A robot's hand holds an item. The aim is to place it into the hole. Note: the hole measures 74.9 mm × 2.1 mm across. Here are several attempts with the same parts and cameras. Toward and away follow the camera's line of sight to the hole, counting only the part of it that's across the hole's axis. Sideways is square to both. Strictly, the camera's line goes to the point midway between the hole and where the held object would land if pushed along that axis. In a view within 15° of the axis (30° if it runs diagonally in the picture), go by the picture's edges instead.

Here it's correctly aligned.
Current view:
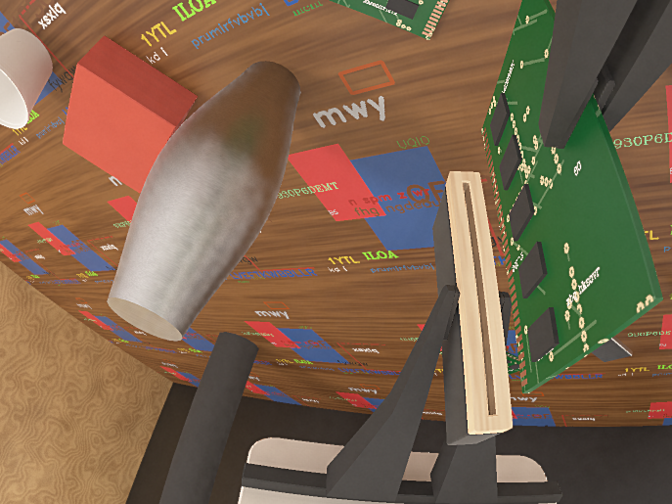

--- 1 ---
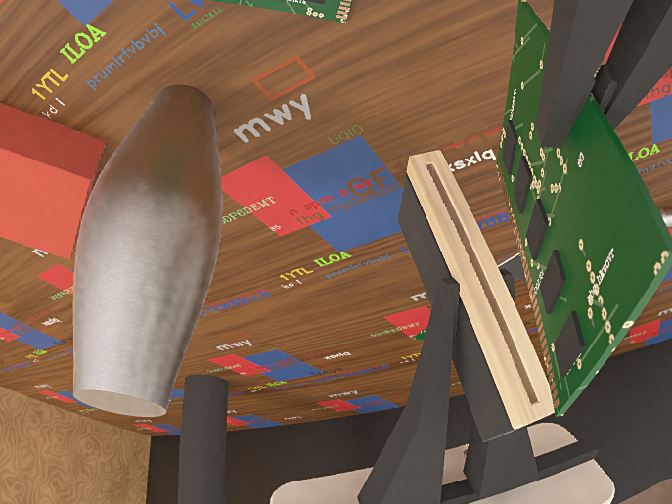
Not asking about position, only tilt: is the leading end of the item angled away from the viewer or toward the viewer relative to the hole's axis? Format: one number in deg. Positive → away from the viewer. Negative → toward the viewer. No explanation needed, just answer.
-6

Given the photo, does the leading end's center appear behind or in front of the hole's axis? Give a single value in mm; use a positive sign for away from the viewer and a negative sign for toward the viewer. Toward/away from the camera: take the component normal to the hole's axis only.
-0.2

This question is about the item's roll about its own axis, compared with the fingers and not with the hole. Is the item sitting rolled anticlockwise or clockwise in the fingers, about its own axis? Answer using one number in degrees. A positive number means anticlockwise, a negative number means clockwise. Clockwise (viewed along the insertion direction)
-1

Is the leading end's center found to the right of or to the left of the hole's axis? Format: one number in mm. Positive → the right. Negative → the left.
10.0

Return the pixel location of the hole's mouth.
(479, 271)

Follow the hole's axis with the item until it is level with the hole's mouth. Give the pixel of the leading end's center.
(510, 292)

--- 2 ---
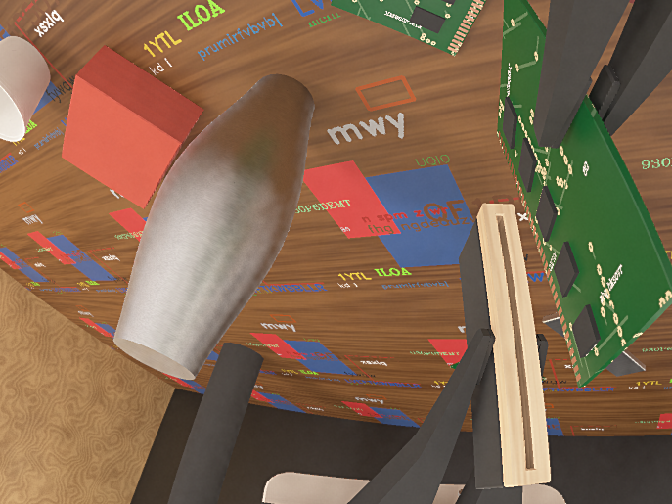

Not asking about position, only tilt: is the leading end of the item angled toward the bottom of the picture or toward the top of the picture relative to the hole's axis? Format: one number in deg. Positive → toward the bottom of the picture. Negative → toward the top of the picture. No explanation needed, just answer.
1

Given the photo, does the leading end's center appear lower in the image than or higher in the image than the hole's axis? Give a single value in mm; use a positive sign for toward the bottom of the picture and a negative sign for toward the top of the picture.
-15.4

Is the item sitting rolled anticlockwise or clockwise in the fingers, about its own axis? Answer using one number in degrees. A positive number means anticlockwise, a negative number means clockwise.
7

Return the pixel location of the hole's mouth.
(517, 331)

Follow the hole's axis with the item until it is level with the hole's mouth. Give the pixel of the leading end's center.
(513, 280)

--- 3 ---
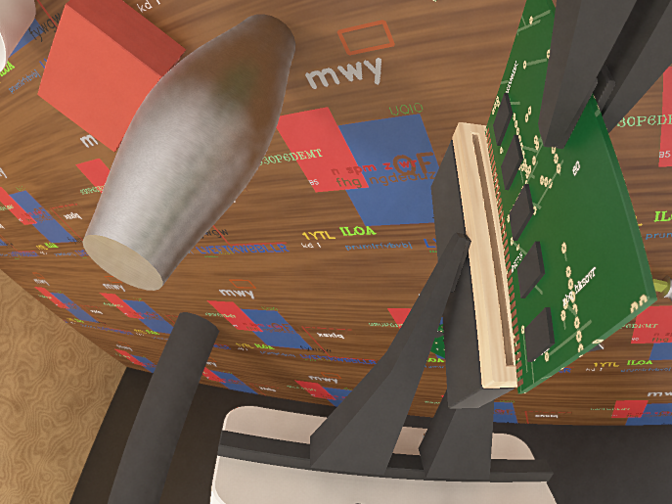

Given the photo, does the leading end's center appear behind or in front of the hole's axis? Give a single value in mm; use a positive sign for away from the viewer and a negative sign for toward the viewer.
-9.9

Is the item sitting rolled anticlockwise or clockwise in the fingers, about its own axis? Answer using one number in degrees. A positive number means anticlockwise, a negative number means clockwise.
-2

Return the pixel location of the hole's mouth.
(493, 234)

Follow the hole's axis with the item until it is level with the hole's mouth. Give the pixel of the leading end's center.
(487, 266)

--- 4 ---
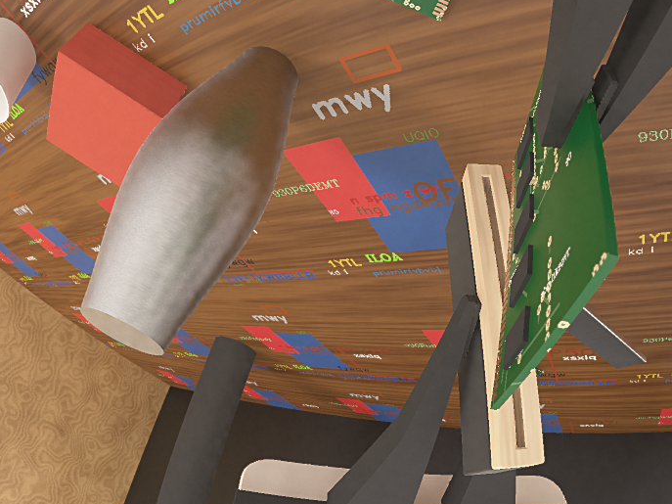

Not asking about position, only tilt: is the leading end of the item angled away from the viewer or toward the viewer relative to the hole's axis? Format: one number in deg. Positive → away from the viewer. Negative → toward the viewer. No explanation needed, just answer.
-7

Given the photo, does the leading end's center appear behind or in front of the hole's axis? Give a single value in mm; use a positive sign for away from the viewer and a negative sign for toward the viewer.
3.7

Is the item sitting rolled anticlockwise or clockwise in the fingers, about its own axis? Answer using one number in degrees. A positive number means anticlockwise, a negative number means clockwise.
-15

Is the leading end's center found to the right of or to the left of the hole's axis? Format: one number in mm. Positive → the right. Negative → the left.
-3.8

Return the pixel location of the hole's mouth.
(505, 296)

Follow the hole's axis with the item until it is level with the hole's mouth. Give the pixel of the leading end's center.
(500, 277)

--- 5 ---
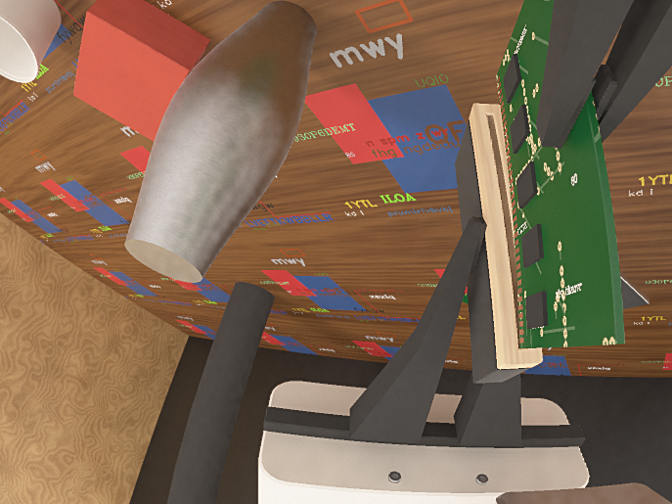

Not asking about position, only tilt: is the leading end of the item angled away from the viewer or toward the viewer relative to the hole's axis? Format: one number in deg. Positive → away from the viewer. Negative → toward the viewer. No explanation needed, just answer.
11

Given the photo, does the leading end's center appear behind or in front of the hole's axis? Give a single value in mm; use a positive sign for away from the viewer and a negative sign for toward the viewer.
-3.5

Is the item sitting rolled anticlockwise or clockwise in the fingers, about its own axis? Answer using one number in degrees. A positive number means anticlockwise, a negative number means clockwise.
1

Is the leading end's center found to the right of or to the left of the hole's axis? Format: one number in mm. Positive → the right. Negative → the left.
-0.7

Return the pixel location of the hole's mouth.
(507, 217)

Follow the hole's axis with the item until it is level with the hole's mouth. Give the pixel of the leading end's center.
(500, 225)
